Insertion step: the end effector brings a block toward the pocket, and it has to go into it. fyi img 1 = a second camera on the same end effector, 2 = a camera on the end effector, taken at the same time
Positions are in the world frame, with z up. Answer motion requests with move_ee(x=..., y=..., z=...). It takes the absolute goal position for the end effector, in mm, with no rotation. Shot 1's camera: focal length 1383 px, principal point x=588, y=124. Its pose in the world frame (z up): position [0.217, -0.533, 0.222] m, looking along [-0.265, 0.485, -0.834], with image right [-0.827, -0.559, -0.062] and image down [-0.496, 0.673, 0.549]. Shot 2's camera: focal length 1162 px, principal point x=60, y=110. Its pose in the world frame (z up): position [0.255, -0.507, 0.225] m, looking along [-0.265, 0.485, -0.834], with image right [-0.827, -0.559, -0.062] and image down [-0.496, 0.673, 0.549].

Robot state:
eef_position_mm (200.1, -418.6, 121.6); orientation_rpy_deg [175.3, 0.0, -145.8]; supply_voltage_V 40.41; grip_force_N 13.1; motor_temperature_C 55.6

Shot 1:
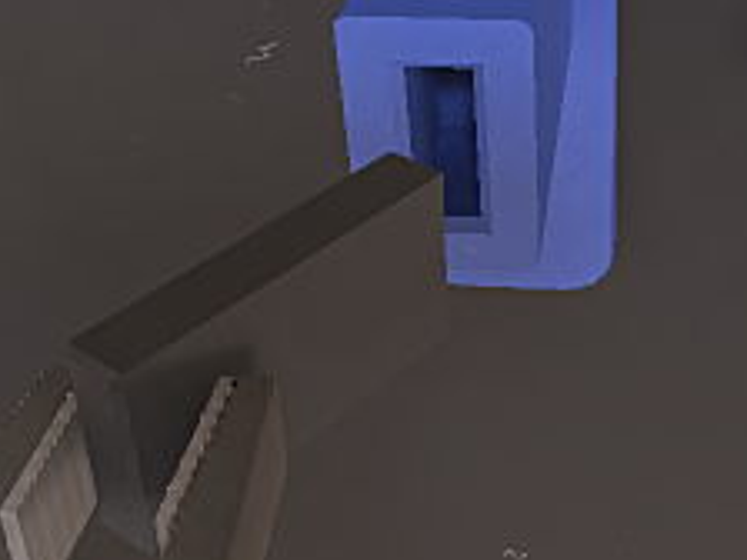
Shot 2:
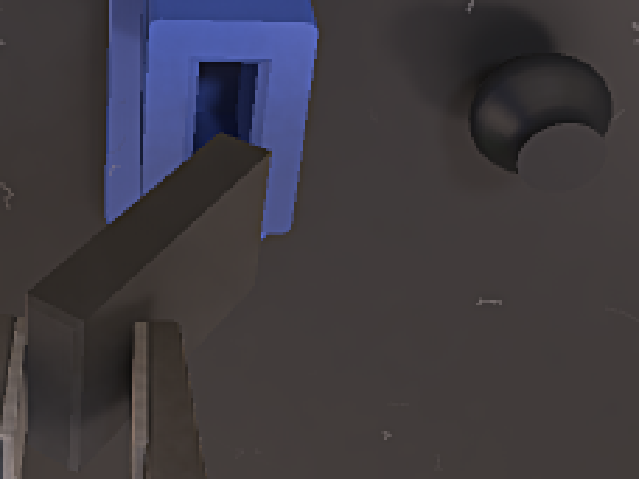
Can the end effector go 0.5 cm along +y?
move_ee(x=200.1, y=-413.6, z=121.6)
